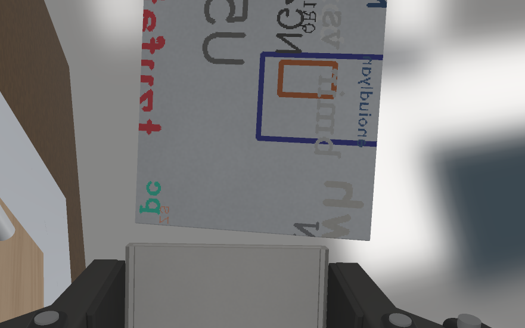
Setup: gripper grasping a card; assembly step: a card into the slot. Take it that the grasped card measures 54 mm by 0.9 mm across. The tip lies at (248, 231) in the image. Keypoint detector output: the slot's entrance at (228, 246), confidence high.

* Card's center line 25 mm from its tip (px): (254, 121)
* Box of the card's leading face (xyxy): [140, 223, 363, 240]
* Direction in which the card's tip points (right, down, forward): [-0.05, 1.00, 0.06]
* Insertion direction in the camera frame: [-0.03, 1.00, 0.05]
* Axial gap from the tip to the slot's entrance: 9.3 mm
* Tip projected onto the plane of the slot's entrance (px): (247, 271)
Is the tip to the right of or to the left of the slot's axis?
Right
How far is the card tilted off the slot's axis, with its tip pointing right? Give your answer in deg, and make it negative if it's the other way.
-2
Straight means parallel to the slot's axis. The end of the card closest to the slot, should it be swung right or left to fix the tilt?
It should be swung right.
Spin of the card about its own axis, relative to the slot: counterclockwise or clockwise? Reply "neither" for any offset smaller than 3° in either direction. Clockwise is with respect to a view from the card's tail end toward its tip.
Clockwise
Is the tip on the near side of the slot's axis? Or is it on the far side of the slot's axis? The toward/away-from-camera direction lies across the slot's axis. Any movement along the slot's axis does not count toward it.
Near side
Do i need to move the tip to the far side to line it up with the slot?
Yes
